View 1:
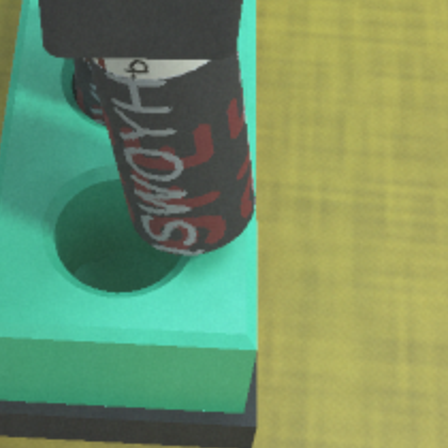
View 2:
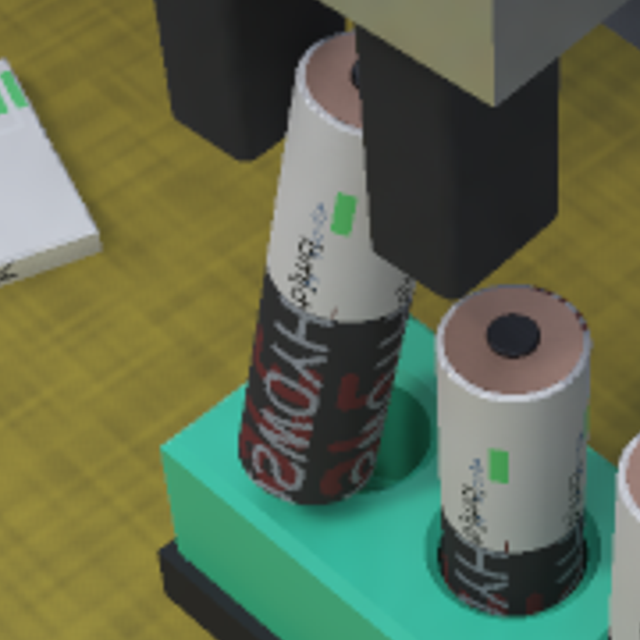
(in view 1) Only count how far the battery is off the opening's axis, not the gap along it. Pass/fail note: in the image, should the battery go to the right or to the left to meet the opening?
To the left
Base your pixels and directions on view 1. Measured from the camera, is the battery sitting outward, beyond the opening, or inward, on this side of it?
Outward
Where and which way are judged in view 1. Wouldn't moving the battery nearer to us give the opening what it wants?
Yes
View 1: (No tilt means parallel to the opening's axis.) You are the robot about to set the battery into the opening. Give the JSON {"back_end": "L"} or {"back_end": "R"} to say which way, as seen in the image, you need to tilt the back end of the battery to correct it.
{"back_end": "R"}
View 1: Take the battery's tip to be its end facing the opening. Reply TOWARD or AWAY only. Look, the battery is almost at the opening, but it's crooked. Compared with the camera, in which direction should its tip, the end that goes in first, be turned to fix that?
AWAY
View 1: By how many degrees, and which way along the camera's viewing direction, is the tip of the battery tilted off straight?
6° toward the camera
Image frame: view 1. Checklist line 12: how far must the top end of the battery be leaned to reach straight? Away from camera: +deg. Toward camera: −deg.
-6°
